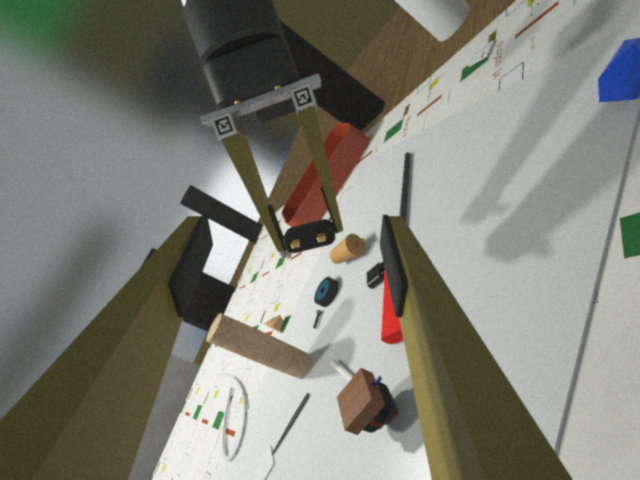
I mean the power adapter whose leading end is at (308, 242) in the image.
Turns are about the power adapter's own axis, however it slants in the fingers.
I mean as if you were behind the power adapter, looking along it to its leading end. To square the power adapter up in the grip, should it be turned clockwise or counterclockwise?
Clockwise

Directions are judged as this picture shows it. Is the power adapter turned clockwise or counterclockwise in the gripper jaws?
Clockwise

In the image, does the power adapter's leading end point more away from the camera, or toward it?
Toward

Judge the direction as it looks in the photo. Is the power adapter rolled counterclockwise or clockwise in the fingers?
Clockwise

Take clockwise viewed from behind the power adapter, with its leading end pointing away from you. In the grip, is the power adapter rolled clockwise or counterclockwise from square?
Counterclockwise
